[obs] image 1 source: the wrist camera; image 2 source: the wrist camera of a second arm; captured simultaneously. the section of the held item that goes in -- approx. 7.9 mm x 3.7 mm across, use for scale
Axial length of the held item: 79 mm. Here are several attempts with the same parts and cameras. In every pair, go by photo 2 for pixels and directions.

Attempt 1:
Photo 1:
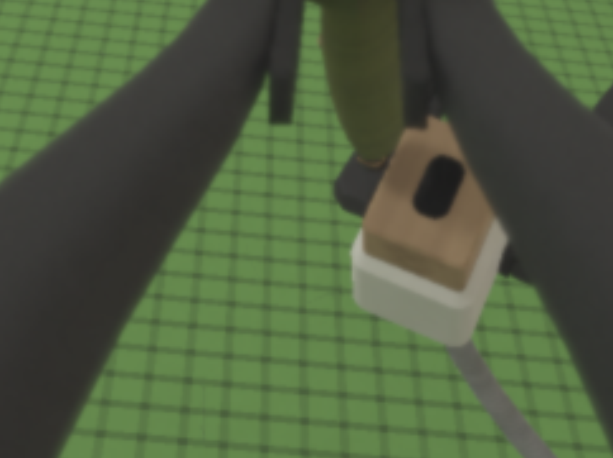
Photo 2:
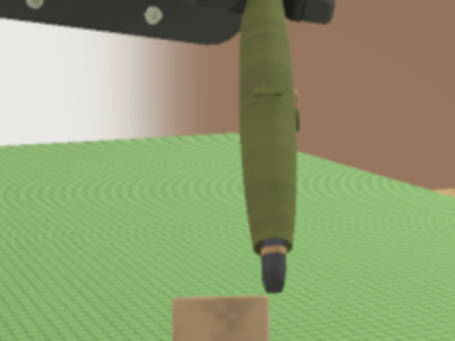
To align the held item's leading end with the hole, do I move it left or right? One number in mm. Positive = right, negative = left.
-8.3
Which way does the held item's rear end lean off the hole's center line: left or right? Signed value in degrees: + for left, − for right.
1
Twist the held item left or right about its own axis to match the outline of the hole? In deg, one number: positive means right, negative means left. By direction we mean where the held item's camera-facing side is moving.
0
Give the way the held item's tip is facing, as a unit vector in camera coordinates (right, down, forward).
[0.02, 0.97, -0.22]

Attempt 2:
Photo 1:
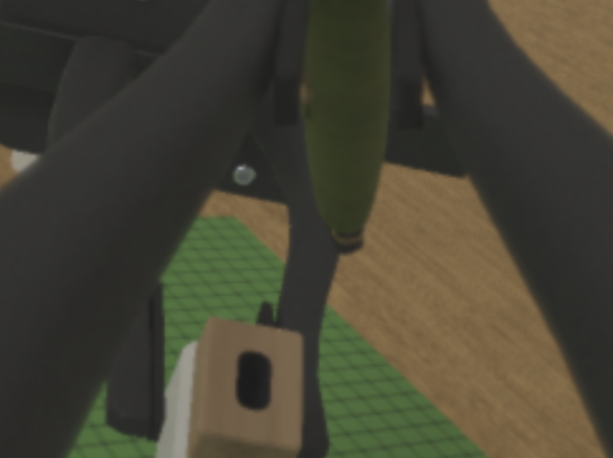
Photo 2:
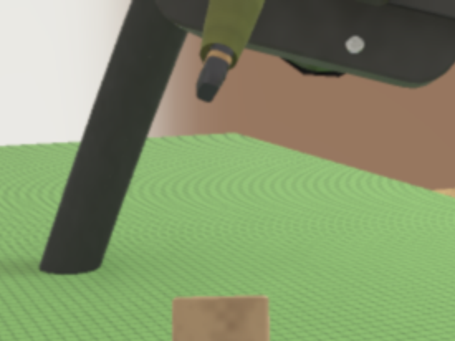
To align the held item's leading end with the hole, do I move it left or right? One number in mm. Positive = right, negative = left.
1.7
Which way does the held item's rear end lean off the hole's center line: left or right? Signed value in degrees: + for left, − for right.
-17
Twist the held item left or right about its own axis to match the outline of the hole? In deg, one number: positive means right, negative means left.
-16
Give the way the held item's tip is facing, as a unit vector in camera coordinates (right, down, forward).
[-0.28, 0.94, -0.19]

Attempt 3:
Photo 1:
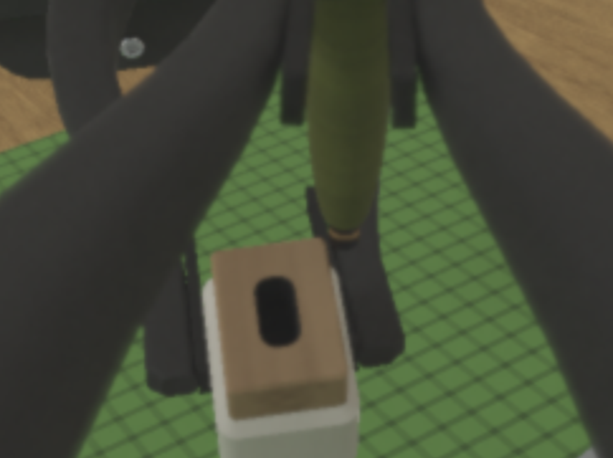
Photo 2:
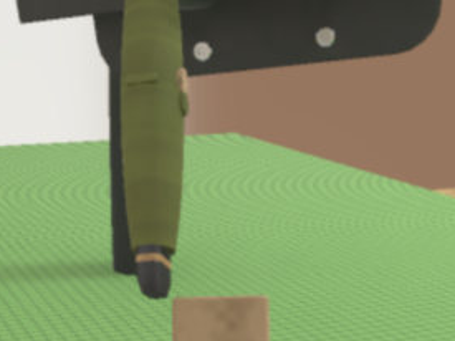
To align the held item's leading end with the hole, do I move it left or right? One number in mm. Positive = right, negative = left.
10.0
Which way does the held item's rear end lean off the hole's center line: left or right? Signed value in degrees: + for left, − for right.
0
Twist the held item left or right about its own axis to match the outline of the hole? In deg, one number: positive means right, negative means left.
11
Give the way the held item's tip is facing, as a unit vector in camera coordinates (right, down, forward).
[0.01, 1.00, -0.09]

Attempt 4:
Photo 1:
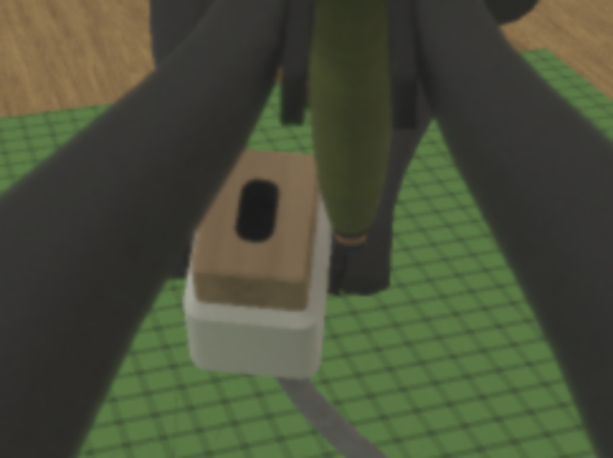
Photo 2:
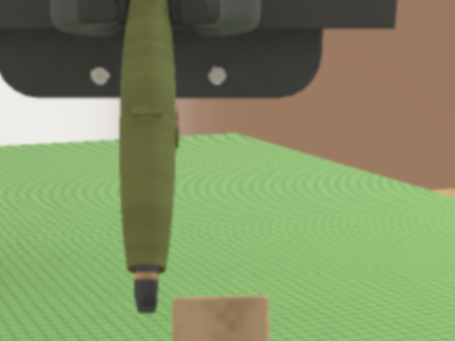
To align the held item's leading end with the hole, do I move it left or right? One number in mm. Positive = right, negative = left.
11.8
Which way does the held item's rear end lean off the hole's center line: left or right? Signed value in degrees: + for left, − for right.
-1
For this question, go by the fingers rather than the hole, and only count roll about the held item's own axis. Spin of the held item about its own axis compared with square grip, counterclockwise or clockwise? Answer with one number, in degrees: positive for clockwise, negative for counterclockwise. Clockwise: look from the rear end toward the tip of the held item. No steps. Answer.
0
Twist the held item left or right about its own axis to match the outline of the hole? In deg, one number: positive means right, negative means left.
-3
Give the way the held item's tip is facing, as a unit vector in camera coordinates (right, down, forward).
[0.00, 1.00, -0.09]

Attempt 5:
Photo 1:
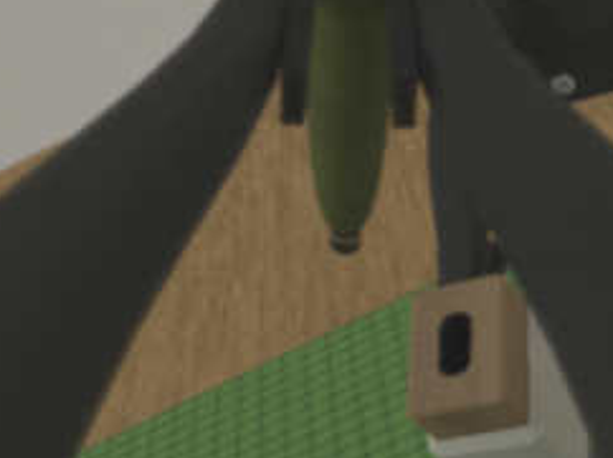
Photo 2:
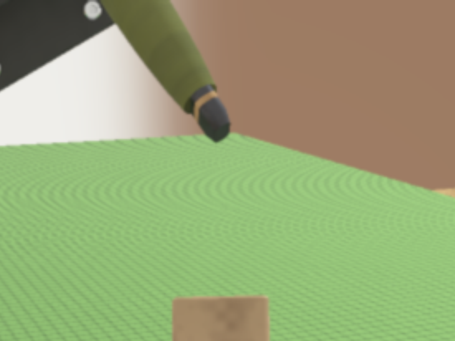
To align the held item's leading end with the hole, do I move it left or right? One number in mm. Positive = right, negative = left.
-0.6
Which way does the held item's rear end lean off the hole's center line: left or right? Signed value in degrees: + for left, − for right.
32
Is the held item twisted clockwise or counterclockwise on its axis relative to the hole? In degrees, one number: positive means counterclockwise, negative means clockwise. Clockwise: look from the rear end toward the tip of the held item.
3
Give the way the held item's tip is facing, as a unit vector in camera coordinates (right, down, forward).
[0.53, 0.84, -0.10]
